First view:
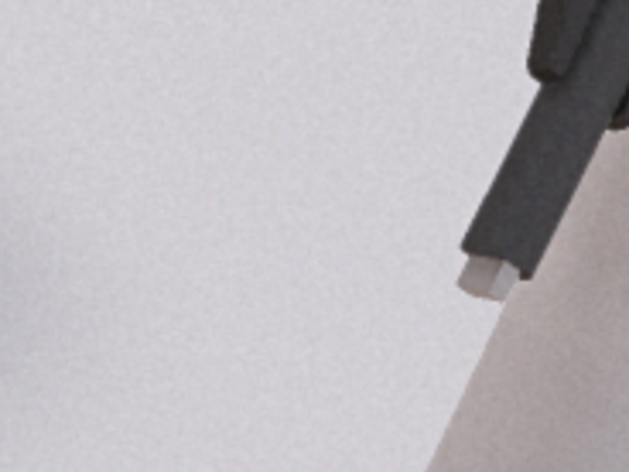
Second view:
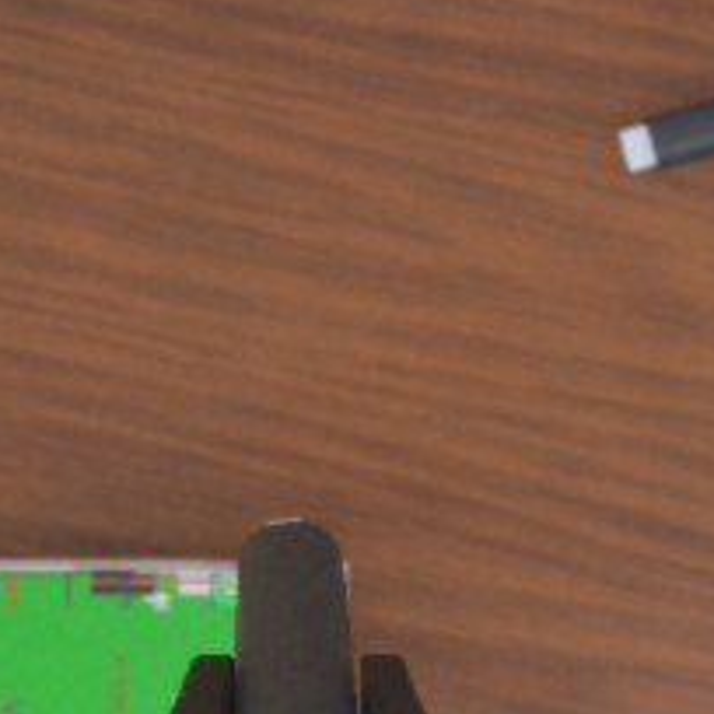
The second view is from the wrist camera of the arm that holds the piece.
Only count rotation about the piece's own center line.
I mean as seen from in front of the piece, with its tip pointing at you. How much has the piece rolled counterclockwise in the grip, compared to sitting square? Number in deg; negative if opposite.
-9.4

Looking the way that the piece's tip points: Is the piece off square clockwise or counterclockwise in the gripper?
counterclockwise

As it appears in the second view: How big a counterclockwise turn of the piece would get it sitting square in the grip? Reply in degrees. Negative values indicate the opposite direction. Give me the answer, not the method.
-9.4

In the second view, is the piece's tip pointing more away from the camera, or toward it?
away
